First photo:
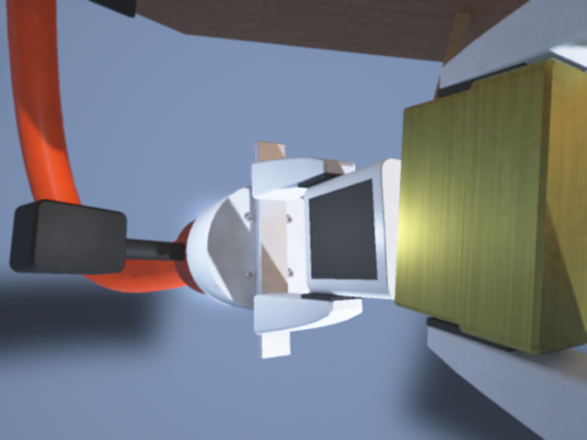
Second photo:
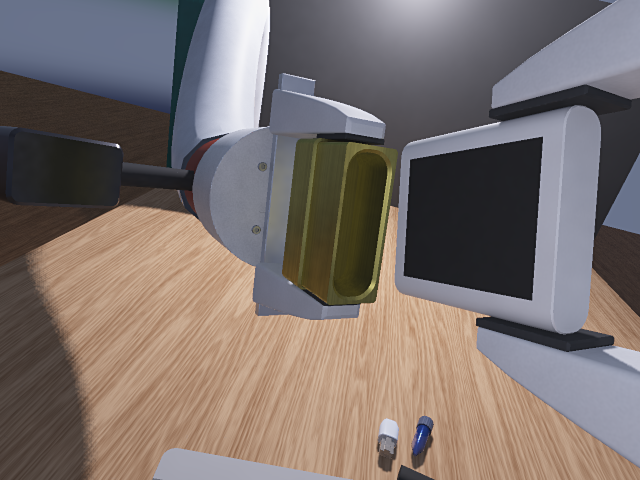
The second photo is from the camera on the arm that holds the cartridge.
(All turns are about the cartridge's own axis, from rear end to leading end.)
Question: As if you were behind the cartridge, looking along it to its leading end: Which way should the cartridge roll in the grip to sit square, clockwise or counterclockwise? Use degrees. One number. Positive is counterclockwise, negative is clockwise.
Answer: 0
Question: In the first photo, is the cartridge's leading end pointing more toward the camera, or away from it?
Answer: toward
